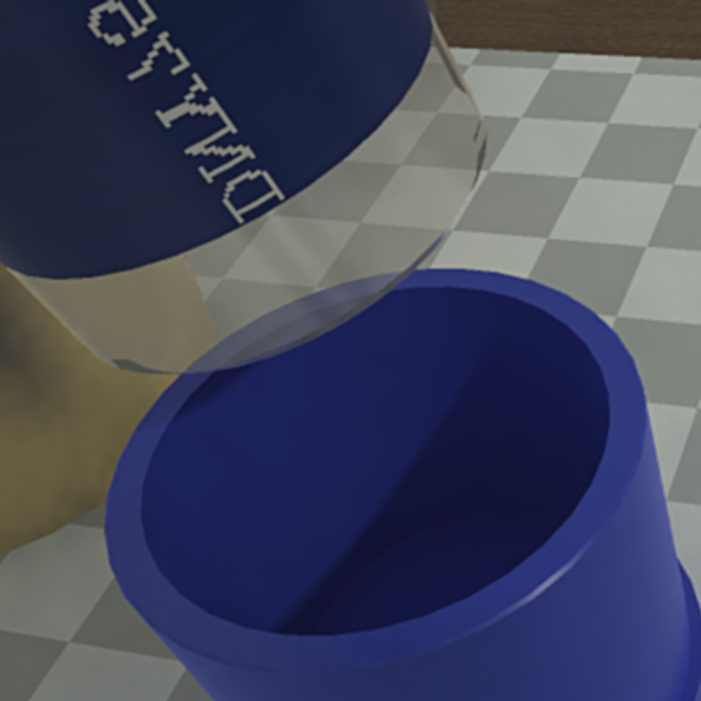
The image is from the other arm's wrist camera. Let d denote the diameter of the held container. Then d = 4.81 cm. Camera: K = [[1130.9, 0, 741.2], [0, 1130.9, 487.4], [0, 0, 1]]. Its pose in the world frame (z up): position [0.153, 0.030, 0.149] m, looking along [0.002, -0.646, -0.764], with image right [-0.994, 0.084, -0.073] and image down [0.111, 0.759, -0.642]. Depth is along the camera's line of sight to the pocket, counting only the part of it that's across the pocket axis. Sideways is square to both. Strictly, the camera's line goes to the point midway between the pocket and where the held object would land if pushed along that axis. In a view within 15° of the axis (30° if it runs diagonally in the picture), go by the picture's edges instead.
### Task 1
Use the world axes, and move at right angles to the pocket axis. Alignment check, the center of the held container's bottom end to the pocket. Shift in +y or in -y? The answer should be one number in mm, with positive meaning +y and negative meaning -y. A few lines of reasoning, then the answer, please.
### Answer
Move right ≈ -1.0 mm, along [-0.92, -0.40, 0.00]
Move away from the camera ≈ -14.7 mm, along [0.40, -0.92, 0.00]
y: -1.0 × -0.4 + -14.7 × -0.92 = 13.9 mm
=> +13.9

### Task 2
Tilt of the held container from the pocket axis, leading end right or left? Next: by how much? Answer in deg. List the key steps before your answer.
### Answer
Leading end at [289, 223]
20 mm back along its center line: [171, 60]
If it were straight, that would be at [210, 51]
The difference has a component of 39.4 px left
At about 10.98 px/mm, that's 39.4 / 10.98 = 3.6 mm
Its tail end leans asin(3.6 / 20) = 10° that way, so its leading end points right
=> Right, 10°

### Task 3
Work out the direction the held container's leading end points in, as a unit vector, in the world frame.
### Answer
[-0.19, 0.00, -0.98]

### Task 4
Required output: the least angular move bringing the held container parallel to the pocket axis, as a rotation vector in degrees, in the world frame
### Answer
[0, -11, 0]

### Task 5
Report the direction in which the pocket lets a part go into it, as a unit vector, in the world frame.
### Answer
[0.00, 0.00, -1.00]

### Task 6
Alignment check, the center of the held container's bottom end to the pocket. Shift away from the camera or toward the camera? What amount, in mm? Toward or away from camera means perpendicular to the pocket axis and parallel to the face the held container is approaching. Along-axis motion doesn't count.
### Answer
Toward, 14.7 mm

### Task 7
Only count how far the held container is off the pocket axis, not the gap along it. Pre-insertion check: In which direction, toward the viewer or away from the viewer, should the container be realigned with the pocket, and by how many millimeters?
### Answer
Toward the viewer, 14.7 mm

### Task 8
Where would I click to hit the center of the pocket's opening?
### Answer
[379, 438]

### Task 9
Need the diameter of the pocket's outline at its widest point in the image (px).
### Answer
485 px

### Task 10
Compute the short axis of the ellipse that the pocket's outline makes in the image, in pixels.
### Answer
323 px

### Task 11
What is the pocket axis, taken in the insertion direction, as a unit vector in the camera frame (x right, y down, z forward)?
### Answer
[0.07, 0.64, 0.76]

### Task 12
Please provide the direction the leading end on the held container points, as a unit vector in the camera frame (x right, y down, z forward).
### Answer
[0.26, 0.61, 0.75]

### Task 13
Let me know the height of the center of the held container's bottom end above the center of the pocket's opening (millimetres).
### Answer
20.5 mm

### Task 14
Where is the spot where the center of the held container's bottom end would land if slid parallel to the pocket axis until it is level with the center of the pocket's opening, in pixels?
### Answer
[352, 360]
